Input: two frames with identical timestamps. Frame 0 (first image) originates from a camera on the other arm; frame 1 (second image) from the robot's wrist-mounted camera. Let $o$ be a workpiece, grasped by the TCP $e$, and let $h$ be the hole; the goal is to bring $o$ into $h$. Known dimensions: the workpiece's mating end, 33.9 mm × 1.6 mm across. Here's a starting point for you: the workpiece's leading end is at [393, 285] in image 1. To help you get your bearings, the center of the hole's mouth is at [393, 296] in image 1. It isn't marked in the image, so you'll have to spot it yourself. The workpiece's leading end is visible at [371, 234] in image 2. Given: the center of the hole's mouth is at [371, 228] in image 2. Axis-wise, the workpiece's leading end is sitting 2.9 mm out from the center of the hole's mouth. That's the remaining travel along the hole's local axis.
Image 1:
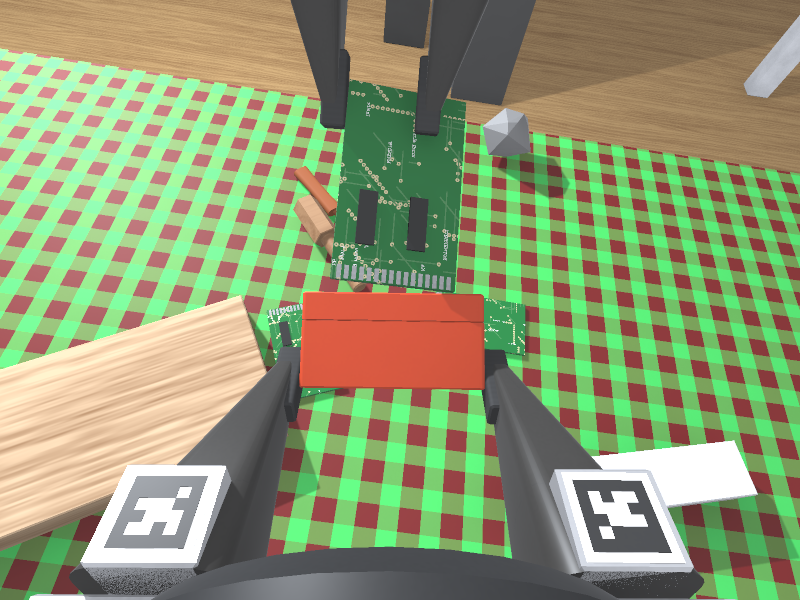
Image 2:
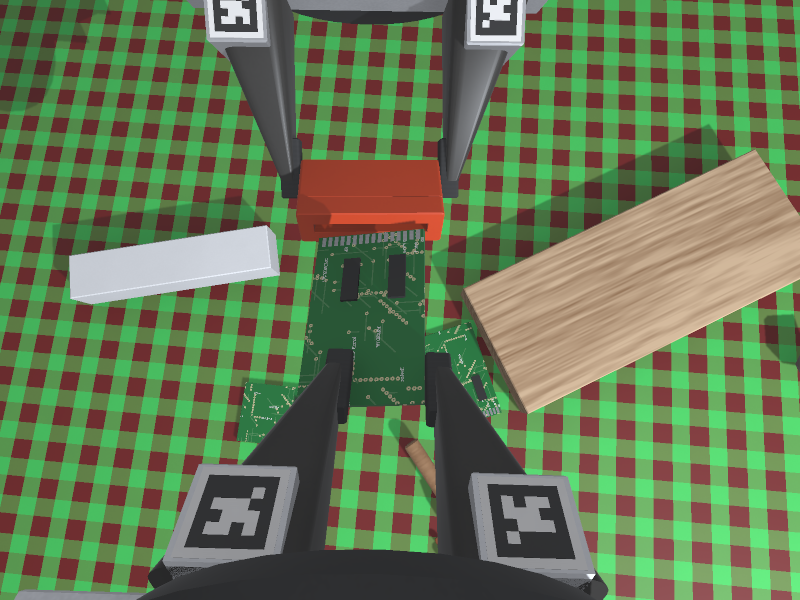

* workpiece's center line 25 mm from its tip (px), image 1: [400, 196]
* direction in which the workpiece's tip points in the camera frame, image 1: [-0.08, 0.99, -0.14]
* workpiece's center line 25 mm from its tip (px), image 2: [366, 302]
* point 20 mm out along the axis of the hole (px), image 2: [371, 280]
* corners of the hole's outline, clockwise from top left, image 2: [313, 224], [427, 224], [426, 231], [314, 232]
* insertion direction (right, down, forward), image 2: [-0.04, -0.86, 0.51]
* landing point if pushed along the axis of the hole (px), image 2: [371, 227]
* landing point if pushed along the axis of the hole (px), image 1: [393, 296]
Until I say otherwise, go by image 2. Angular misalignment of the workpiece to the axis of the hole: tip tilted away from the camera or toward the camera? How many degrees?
0 deg
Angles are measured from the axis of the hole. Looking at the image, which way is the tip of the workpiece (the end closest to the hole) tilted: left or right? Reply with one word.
right
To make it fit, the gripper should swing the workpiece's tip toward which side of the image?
Left
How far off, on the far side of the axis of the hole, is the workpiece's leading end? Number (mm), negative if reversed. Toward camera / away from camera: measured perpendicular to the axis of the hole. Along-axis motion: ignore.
0
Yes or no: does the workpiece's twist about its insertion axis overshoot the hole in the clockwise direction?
No
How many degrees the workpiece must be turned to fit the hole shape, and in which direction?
12° clockwise
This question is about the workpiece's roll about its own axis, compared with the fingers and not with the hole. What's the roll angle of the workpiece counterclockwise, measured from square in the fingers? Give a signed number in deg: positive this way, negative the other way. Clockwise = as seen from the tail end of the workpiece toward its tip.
12
